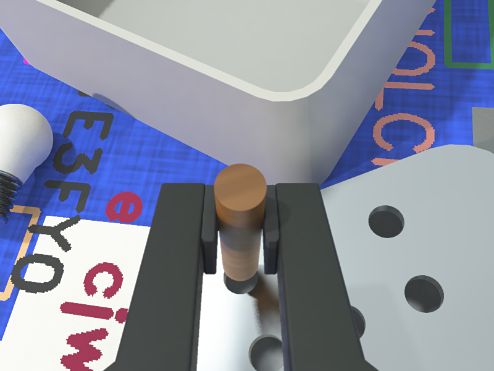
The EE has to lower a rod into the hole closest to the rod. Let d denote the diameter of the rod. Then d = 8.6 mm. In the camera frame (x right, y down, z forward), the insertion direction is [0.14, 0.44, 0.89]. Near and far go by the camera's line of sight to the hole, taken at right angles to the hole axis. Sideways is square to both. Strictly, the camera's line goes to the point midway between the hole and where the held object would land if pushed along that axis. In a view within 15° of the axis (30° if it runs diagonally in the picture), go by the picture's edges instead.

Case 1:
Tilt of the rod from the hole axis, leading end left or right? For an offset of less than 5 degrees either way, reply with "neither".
Left

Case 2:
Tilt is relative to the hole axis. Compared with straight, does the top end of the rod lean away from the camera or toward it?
toward

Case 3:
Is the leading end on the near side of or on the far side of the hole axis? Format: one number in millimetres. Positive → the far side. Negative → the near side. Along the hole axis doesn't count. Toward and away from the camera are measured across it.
0

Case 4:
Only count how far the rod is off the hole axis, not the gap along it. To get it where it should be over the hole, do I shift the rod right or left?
left

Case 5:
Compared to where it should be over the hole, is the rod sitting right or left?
right

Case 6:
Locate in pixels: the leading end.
(240, 263)

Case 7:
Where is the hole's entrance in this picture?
(240, 276)

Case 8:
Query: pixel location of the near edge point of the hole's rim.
(248, 292)

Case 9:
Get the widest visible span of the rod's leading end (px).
36

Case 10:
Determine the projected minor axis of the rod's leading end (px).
35

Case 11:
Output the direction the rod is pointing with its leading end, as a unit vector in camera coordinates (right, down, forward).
[-0.01, 0.44, 0.90]

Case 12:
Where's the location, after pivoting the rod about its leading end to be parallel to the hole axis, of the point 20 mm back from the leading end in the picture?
(225, 233)

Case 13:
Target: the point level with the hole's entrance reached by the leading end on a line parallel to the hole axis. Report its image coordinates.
(245, 273)

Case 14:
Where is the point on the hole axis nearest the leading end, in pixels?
(235, 267)
